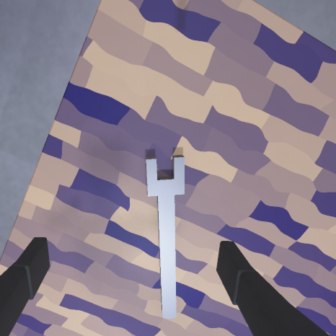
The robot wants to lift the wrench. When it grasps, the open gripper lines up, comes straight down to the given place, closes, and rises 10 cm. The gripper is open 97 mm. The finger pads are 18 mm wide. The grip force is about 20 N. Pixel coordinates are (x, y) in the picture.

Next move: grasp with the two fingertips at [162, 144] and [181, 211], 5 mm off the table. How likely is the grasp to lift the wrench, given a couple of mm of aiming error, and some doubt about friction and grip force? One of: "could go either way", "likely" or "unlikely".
could go either way
